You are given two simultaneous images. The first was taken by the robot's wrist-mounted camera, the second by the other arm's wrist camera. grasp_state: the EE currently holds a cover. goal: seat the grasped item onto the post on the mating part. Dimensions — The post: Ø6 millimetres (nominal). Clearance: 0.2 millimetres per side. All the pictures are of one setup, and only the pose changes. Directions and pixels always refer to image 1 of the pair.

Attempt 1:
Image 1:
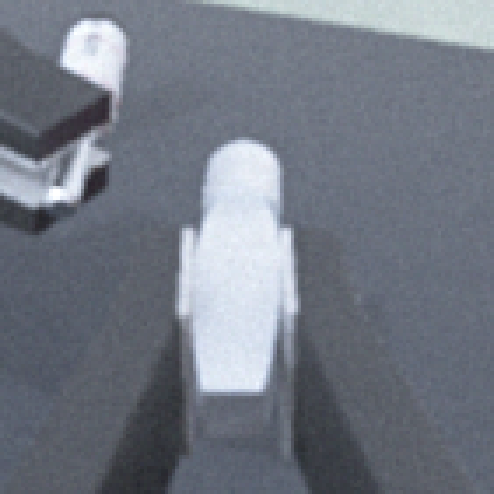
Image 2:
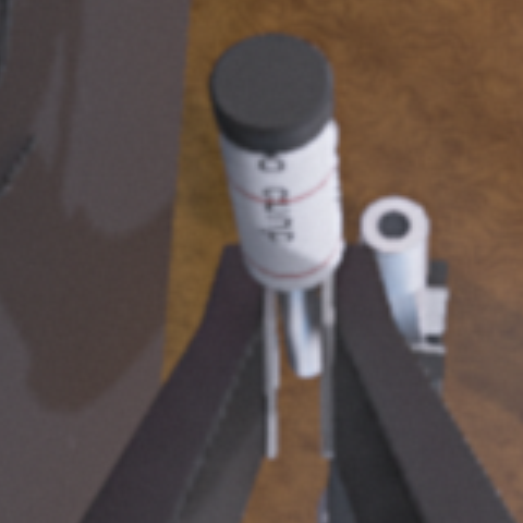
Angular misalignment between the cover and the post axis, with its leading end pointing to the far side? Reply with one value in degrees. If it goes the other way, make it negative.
1.7

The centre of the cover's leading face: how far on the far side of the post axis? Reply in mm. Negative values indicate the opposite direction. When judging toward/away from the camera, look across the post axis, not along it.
-16

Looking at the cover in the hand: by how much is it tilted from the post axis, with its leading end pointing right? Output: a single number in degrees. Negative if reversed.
1.8

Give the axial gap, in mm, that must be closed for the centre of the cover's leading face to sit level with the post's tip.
10 mm

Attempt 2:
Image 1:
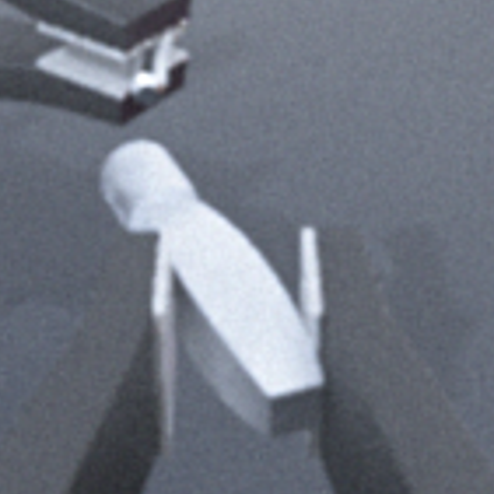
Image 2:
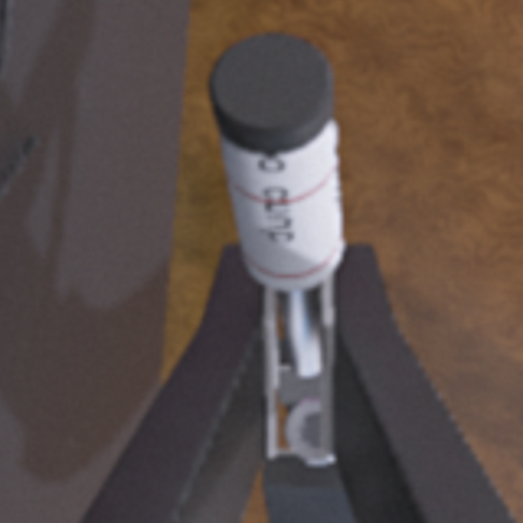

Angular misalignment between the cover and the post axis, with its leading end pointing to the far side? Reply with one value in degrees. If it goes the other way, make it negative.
3.4

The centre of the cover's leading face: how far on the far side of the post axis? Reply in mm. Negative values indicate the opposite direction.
0

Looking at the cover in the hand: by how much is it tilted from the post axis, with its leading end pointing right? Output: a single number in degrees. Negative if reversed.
-20.7

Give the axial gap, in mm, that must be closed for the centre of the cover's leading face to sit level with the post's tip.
32 mm

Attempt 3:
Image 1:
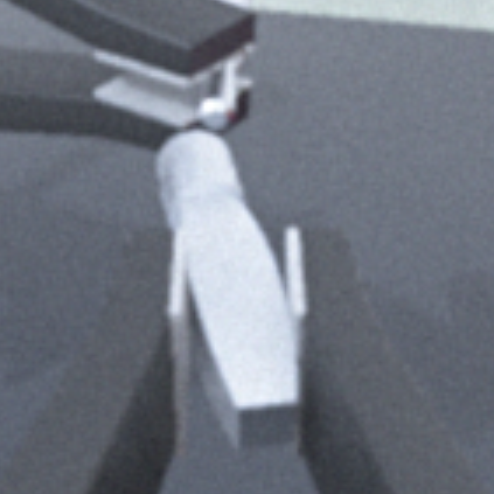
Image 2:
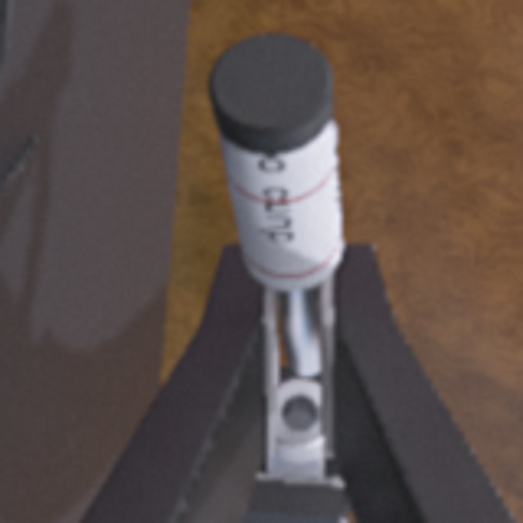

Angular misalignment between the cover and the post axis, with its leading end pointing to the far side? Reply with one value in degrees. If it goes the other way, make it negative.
-4.2

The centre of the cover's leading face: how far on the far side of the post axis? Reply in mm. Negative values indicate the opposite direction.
2

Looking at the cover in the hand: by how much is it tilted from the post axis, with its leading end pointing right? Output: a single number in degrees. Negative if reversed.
-9.6

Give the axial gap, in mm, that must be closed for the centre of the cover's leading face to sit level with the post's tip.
14 mm

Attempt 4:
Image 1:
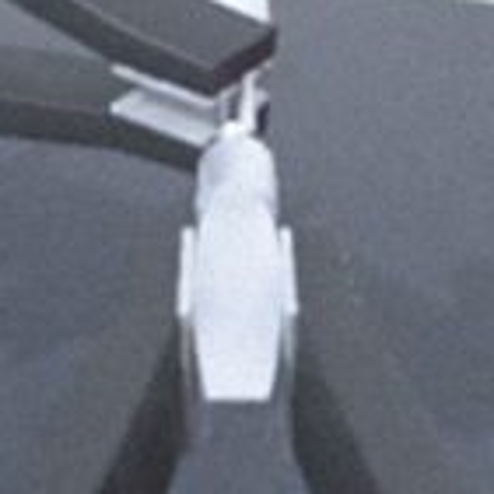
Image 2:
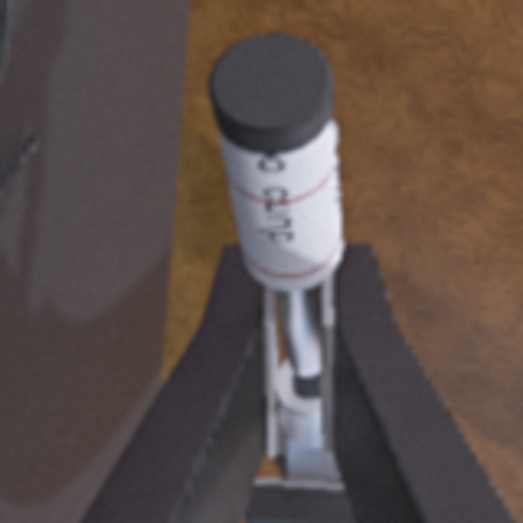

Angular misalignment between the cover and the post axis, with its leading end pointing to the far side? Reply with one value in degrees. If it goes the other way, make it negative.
0.0

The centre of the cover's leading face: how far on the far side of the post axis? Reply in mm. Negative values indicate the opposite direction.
0

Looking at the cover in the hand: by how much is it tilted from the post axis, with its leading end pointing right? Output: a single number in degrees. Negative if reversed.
0.0

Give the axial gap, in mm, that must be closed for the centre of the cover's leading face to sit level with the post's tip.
9 mm

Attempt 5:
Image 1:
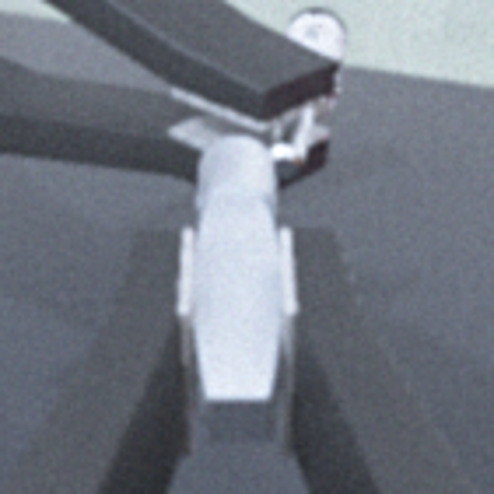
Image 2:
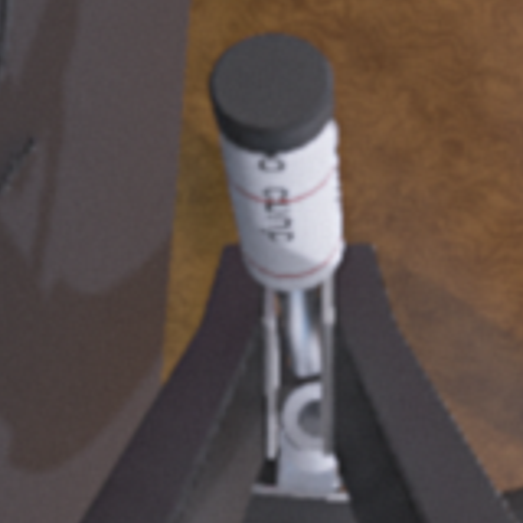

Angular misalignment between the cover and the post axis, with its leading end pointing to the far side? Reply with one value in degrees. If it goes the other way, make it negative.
-3.6

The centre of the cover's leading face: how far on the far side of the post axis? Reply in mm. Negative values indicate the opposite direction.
0

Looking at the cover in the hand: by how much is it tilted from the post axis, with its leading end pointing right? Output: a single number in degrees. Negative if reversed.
-8.7

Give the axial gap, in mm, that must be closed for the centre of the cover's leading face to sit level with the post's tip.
7 mm
